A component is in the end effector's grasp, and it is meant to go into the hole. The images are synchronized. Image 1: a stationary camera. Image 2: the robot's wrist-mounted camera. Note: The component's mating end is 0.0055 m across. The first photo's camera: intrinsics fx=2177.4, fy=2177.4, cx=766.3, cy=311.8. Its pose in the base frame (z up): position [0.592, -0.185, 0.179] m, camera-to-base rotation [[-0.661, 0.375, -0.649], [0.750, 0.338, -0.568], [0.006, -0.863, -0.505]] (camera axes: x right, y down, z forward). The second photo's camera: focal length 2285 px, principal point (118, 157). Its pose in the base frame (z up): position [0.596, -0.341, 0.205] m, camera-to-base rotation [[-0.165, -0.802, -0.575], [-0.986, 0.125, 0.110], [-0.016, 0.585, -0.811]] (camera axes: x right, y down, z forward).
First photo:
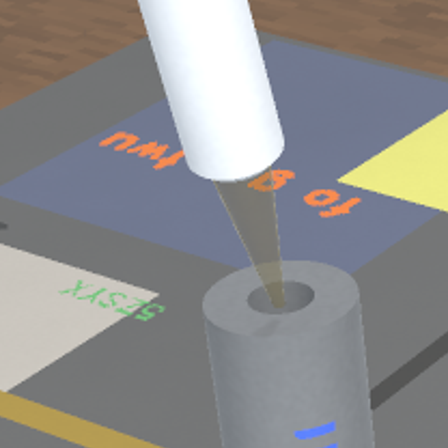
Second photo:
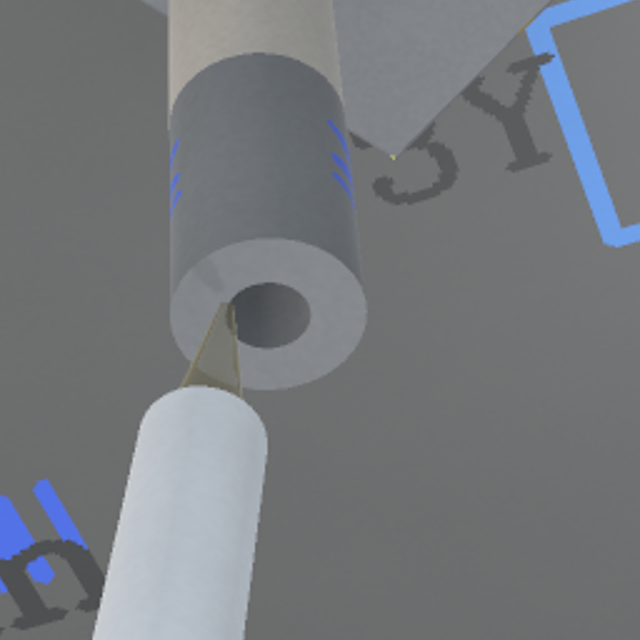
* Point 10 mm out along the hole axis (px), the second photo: (273, 410)
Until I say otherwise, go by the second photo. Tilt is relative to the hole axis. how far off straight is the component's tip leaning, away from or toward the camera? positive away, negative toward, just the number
+11°
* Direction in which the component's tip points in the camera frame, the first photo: [0.06, 0.74, 0.67]
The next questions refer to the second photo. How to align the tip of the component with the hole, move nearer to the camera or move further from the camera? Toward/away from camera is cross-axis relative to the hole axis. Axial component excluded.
Further
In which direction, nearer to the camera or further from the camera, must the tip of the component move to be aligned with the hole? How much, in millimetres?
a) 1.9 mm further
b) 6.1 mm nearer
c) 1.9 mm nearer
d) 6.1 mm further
a
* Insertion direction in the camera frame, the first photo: [-0.01, 0.86, 0.51]
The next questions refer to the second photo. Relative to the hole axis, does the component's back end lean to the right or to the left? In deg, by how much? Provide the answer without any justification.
6° left
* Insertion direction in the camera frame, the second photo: [0.02, -0.58, 0.81]
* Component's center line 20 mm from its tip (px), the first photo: (228, 126)
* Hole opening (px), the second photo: (268, 315)
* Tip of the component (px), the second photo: (226, 308)
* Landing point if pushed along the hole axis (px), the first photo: (280, 316)
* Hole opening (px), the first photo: (281, 297)
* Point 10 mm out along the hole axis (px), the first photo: (269, 200)
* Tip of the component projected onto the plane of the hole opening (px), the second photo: (226, 297)
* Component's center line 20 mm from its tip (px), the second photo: (199, 462)
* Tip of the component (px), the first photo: (279, 304)
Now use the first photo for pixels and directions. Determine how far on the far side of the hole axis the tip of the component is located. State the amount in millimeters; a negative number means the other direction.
-3.5
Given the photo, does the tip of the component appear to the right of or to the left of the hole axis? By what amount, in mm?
0.3 mm left
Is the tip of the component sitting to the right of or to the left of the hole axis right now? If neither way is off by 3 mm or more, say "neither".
neither
